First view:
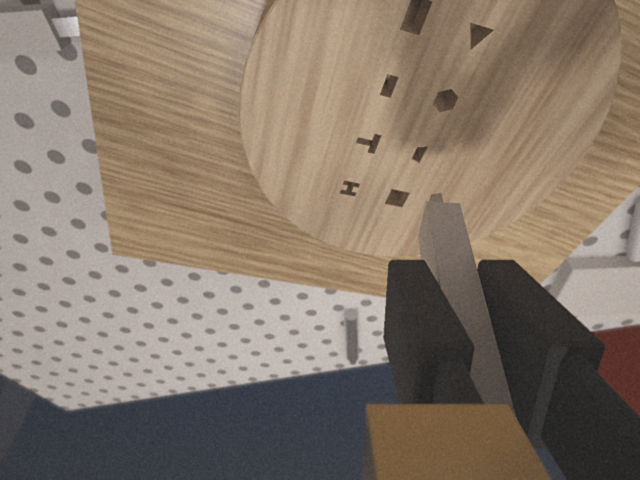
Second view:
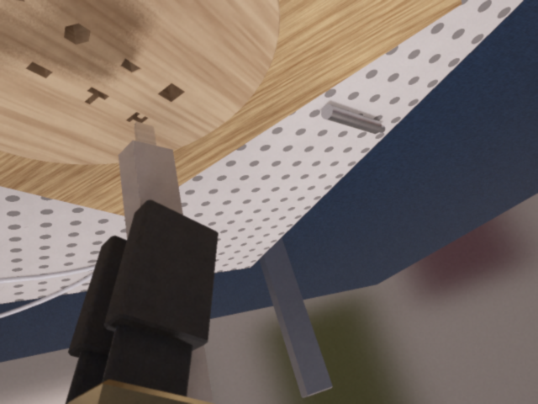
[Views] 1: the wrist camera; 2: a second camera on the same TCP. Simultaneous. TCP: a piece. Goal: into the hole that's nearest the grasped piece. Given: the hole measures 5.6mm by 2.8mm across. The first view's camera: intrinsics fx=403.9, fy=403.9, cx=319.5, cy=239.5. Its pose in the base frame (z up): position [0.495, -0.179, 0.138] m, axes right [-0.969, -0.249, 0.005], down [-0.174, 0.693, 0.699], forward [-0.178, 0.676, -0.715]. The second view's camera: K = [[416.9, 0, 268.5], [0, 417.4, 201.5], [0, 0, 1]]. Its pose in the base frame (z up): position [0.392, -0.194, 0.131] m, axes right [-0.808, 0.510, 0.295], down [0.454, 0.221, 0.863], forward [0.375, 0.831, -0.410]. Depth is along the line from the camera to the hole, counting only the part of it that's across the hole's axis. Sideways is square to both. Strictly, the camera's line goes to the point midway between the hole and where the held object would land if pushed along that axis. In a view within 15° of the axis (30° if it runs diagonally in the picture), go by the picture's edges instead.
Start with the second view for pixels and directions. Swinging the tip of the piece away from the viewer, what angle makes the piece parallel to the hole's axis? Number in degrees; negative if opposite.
+4
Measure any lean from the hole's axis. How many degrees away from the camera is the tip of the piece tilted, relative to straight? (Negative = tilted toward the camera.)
-4°
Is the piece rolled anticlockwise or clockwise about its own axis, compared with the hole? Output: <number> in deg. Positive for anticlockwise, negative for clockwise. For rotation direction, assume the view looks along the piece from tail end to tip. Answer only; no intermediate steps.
+14
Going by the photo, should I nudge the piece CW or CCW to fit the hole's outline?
Nudge it 14° CW.
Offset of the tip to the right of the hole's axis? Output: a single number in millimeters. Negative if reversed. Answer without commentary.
0.0
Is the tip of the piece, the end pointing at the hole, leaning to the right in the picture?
Yes
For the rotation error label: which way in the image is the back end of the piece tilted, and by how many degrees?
Left, 4°
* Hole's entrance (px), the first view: x=419, y=154
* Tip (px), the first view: x=434, y=200
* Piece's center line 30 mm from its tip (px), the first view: x=451, y=293
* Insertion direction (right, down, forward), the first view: [-0.01, -0.70, 0.71]
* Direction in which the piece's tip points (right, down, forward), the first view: [0.09, -0.69, 0.72]
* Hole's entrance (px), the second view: x=129, y=66
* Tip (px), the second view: x=142, y=126
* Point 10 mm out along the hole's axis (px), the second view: x=135, y=93
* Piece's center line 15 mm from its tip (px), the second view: x=149, y=176
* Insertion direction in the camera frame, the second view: [-0.29, -0.86, 0.41]
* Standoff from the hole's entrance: 21.1 mm
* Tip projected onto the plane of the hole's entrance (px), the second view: x=129, y=66
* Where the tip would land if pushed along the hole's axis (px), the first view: x=418, y=154
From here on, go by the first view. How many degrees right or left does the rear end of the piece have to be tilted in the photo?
4° right.
